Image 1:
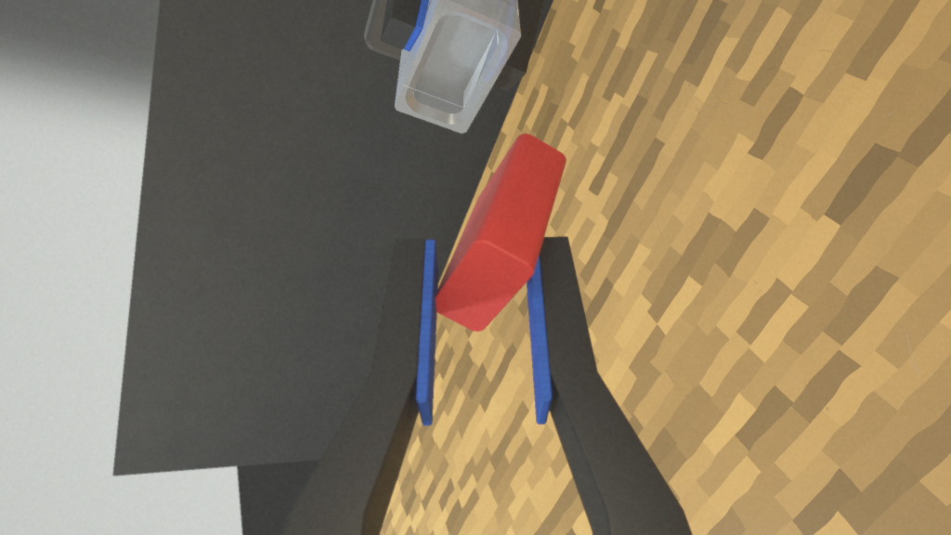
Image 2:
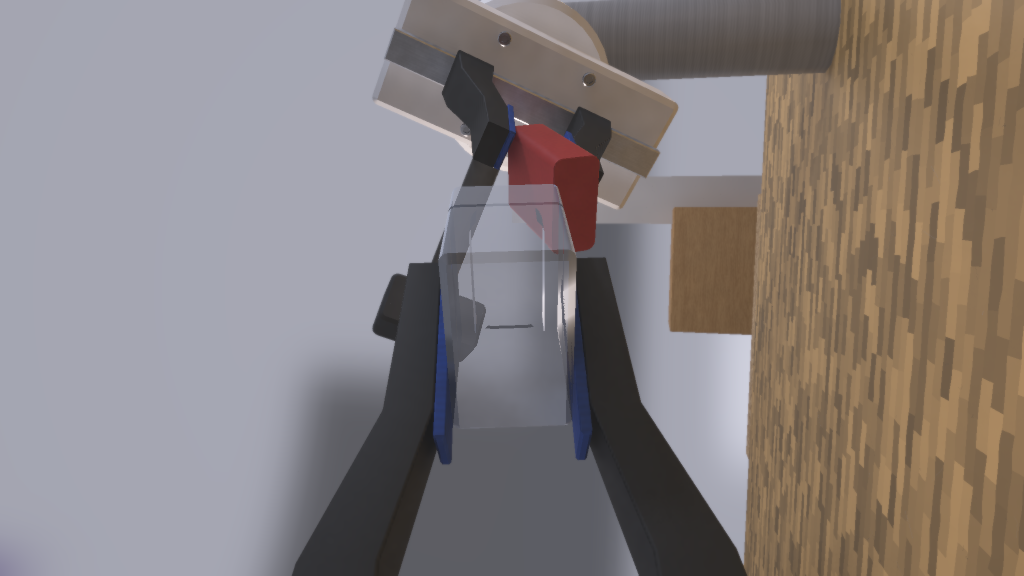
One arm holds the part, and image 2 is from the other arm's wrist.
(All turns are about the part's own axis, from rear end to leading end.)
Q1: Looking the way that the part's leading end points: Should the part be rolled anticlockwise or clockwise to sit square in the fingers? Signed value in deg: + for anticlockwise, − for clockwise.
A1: 26
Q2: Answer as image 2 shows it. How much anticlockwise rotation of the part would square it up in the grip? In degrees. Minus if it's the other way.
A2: -26
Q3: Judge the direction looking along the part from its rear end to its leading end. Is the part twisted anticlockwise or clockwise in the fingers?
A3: clockwise
